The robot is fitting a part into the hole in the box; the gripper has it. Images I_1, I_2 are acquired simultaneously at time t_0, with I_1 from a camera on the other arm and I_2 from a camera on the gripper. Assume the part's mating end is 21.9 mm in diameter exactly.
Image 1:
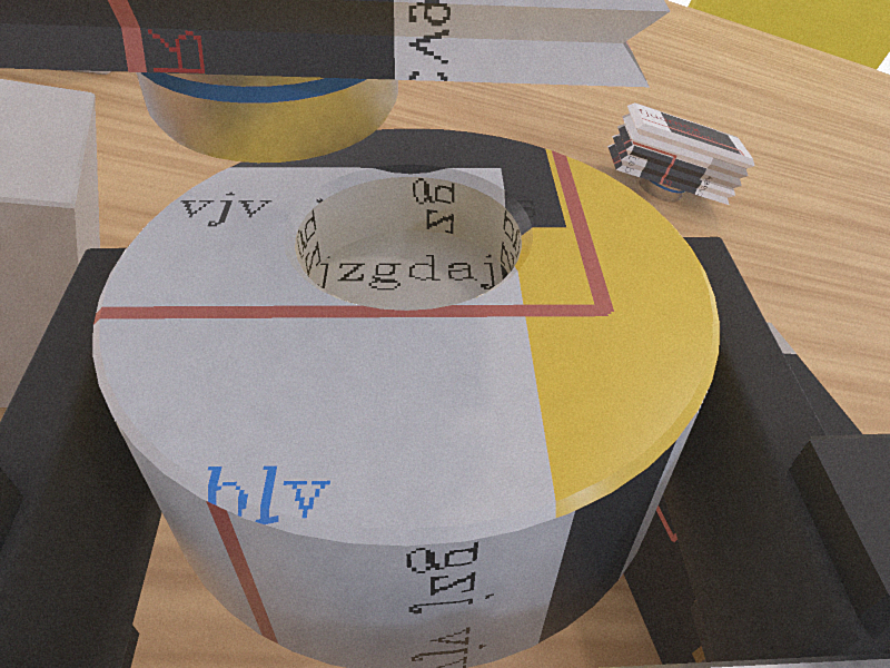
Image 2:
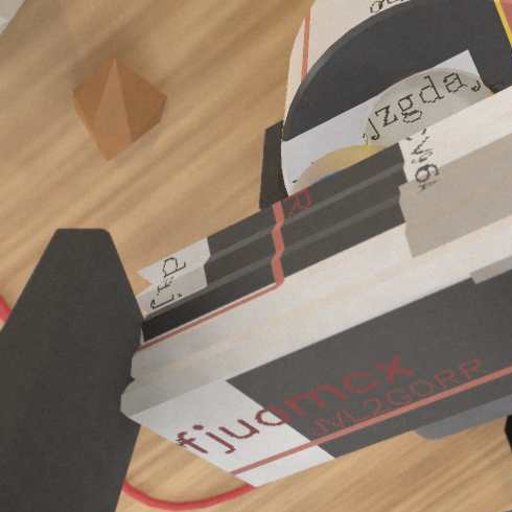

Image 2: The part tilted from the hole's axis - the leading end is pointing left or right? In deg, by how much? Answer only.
left, 2 degrees
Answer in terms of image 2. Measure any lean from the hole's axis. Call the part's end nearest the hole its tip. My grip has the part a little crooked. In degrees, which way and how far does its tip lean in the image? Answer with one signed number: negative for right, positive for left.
2°
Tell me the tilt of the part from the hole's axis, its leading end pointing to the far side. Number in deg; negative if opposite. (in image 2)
-2
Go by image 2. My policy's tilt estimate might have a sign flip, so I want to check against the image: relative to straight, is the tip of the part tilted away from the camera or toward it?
The tip is tilted toward the camera.
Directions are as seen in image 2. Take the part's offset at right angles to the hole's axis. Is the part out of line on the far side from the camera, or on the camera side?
On the far side from the camera, 1.3 mm.
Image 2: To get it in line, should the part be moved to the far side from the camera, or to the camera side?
To the camera side, 1.3 mm.
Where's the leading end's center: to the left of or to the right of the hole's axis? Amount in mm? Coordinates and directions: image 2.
left, 12.1 mm
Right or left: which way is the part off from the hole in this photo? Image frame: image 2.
It's off to the left.
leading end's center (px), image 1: [277, 99]
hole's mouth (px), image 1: [408, 227]
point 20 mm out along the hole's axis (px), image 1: [403, 17]
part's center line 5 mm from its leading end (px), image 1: [268, 43]
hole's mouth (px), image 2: [436, 142]
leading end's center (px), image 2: [364, 205]
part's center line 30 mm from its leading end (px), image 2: [384, 372]
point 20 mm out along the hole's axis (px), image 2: [452, 225]
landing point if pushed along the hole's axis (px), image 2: [361, 158]
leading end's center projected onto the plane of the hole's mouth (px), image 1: [295, 209]
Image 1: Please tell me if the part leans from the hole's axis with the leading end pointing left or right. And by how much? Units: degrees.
left, 1 degree
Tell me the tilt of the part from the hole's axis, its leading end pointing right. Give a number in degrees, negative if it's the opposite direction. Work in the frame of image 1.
-1
